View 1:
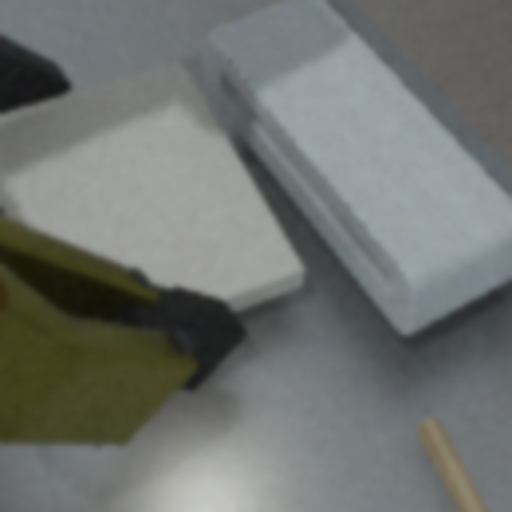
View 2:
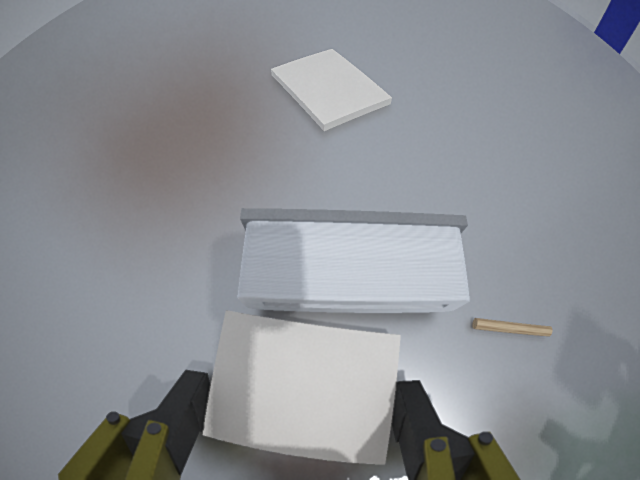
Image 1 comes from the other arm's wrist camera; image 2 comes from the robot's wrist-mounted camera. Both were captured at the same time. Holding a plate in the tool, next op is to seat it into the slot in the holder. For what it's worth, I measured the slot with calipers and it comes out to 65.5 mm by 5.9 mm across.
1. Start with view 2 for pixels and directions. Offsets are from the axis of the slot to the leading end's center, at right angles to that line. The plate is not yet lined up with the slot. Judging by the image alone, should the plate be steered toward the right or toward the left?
Toward the right
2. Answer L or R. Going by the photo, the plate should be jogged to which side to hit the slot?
R
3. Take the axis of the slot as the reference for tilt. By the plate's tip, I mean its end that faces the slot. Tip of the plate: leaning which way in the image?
Right
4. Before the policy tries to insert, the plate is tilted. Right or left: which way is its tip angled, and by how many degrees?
Right, 6 degrees
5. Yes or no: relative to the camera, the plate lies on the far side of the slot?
Yes
